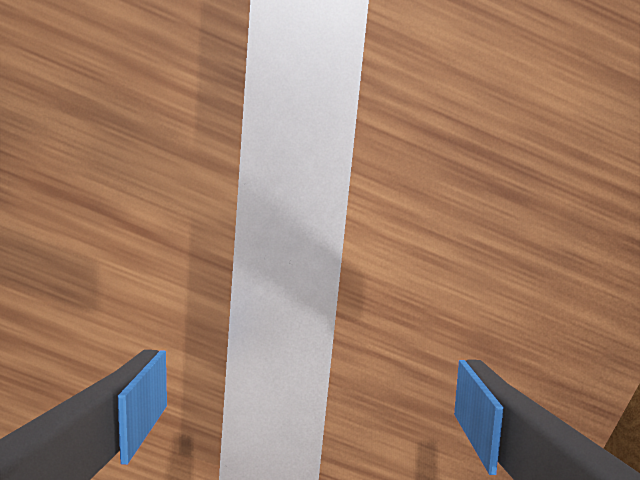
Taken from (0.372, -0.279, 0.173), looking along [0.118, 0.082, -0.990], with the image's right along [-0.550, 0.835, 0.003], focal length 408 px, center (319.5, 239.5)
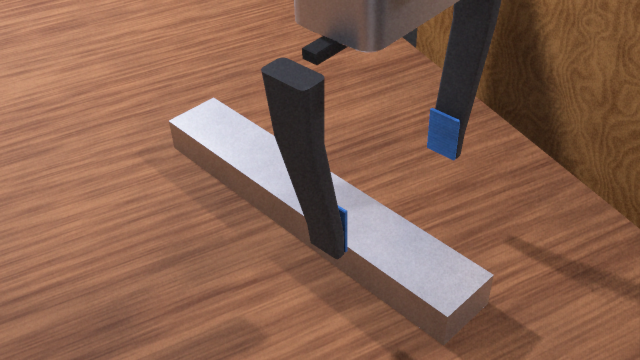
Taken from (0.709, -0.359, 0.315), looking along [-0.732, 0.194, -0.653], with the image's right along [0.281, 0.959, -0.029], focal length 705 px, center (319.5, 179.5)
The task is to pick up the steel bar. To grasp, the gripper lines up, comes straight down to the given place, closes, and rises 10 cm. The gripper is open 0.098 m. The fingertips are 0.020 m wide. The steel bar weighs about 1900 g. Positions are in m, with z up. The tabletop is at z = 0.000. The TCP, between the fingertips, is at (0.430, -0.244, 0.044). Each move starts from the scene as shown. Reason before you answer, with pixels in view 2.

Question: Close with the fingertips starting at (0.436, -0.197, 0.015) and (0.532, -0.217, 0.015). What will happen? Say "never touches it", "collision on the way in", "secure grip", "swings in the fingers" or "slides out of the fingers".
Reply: Open fingertips: (465, 220) and (510, 355)
Their height above the table: 0.015 m
Way in: clear.
The fingers overlap it by 0.009 m from their tips.
They meet a corner or a slope.
That's too steep for friction to hold.
Answer: slides out of the fingers

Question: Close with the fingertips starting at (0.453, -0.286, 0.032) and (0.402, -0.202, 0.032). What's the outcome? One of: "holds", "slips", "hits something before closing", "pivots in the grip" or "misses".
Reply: Open fingertips: (332, 253) and (436, 166)
Their height above the table: 0.032 m
Way in: clear.
Between the pads: nothing. They close 0.008 m short of it.
Answer: misses
